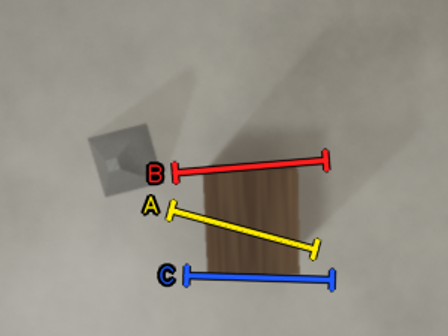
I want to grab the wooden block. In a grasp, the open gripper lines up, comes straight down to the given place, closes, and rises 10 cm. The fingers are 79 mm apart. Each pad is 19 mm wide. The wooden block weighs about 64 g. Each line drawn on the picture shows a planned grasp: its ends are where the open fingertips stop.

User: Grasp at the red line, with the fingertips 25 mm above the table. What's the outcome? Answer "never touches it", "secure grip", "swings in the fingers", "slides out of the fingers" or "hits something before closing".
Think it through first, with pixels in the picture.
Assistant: Open fingertips: (175, 172) and (325, 160)
Way in: clear.
The fingers overlap it by 17 mm from their tips.
Width at the pads: 46 mm
Once gripped, the pads press on it head-on.
Weight: about 64 g
Center of mass: (252, 216), 25 mm horizontally from the middle of where it's gripped
The pads can hold that.
Answer: secure grip
